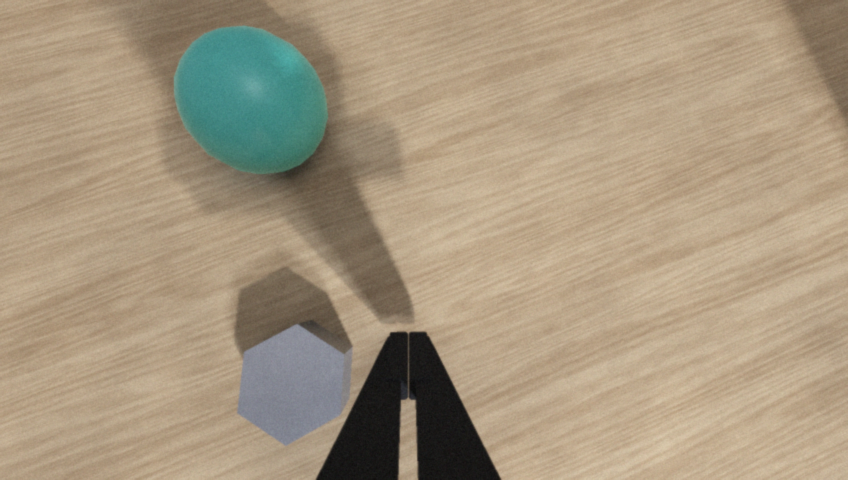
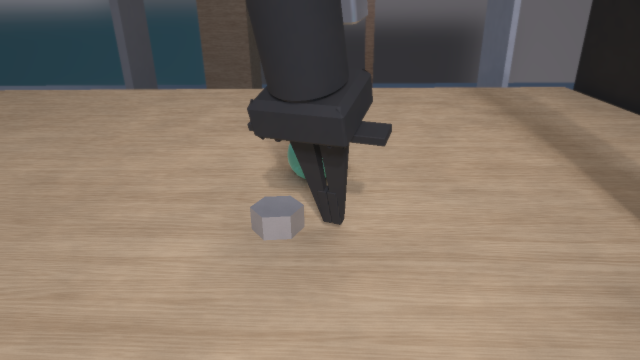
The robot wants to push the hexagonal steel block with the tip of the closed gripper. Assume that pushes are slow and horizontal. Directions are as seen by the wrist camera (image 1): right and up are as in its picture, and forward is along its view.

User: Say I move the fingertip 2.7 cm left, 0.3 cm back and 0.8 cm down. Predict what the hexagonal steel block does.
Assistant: It slides along with almost no turn.
